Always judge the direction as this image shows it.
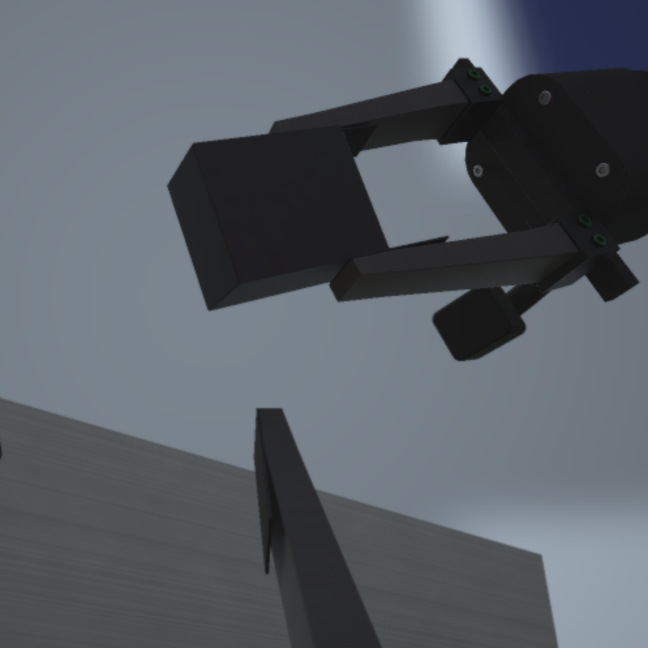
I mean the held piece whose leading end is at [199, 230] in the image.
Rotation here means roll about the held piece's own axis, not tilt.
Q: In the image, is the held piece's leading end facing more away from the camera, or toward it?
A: Toward

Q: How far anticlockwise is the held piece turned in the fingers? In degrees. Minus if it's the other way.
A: -13
